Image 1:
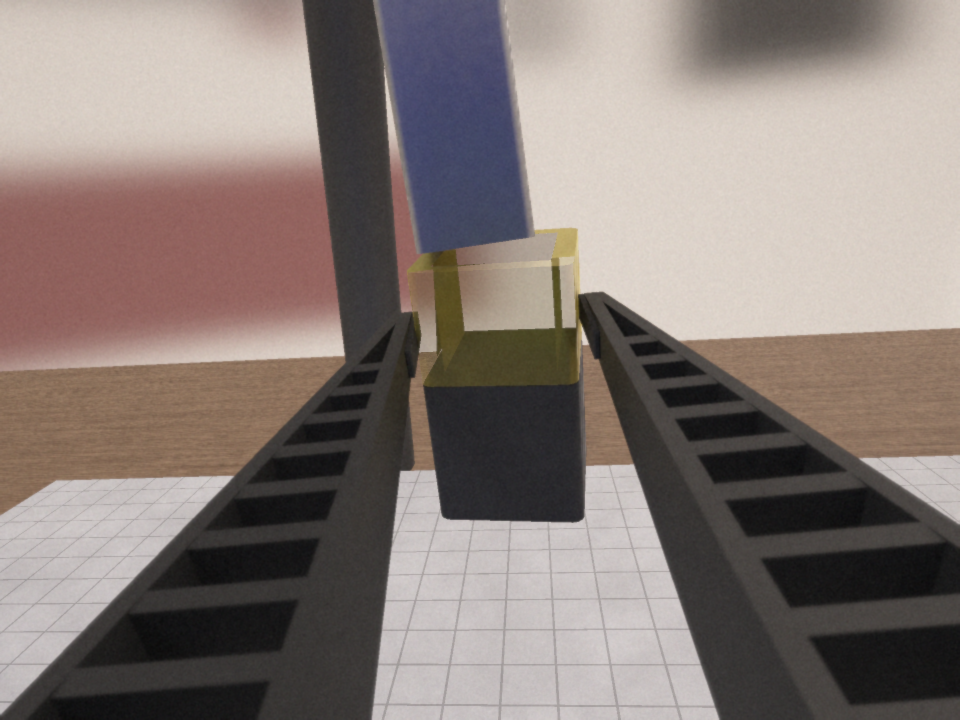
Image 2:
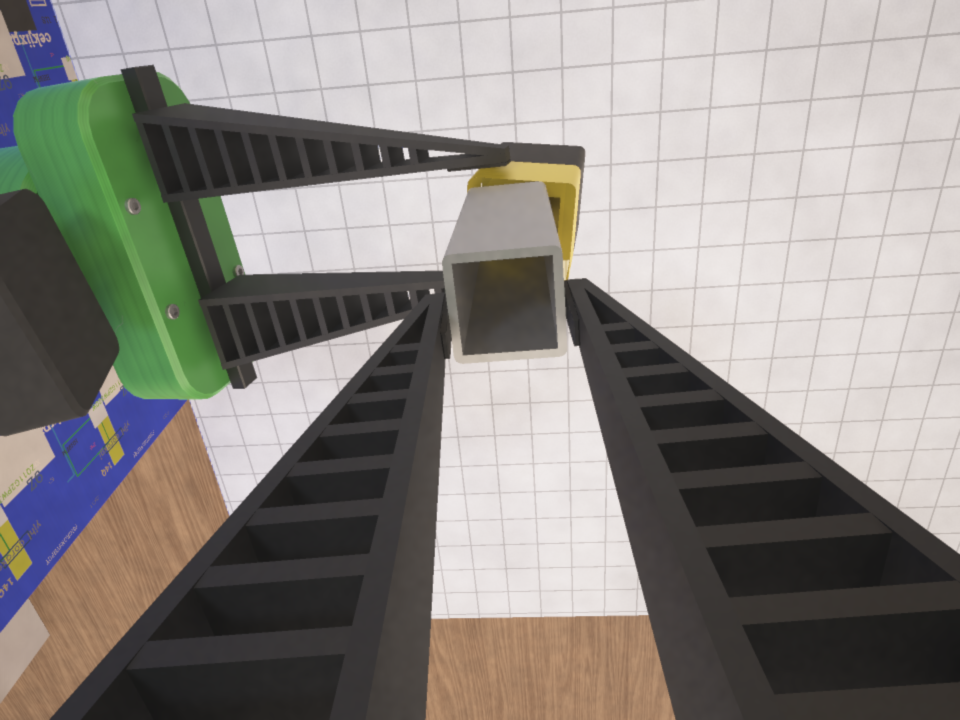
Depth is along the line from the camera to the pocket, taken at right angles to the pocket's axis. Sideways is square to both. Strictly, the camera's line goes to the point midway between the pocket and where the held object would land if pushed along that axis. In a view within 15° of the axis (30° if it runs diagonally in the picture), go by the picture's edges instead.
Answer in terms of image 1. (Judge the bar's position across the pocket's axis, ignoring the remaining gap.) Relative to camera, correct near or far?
Far

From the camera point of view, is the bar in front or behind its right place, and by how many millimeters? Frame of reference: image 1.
In front, 1.8 mm

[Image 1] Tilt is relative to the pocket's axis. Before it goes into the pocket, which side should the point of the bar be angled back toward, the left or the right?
It should be angled back toward the left.

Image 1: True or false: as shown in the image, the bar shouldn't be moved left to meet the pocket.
True

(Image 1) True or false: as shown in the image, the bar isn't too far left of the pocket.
False

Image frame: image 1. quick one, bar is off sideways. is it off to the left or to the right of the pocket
to the left

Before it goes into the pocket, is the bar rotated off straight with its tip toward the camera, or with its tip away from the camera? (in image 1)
It's rotated with its tip toward the camera.

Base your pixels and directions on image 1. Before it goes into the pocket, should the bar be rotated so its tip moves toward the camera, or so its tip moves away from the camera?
It should be rotated so its tip moves away from the camera.

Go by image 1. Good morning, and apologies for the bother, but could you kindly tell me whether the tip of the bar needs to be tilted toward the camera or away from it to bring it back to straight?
Away
